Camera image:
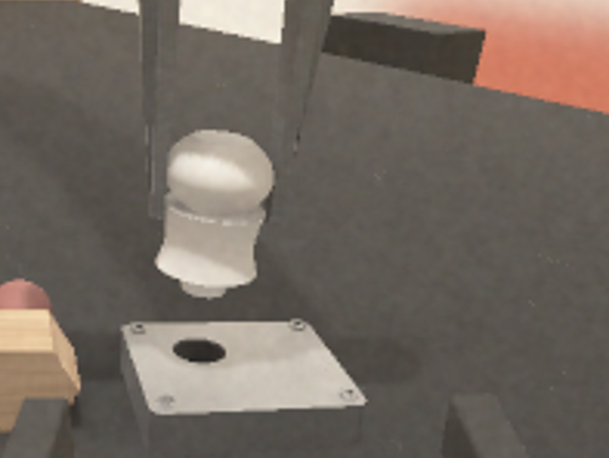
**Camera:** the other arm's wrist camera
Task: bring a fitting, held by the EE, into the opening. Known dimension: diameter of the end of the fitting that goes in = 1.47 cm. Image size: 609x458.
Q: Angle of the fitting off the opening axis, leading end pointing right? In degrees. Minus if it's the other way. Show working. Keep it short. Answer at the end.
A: Leading end at (203,288)
30 mm back along its center line: (215,196)
If it were straight, that would be at (212,196)
The difference has a component of 3.5 px right
At about 3.31 px/mm, that's 3.5 / 3.31 = 1.1 mm
Its top leans asin(1.1 / 30) = 2° that way, so its leading end points left
Answer: -2
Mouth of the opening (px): (199,350)
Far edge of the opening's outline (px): (200,339)
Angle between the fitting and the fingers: 2°
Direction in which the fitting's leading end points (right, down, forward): [-0.13, 0.84, 0.52]
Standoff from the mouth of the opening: 22.7 mm
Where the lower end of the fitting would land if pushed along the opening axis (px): (197,352)
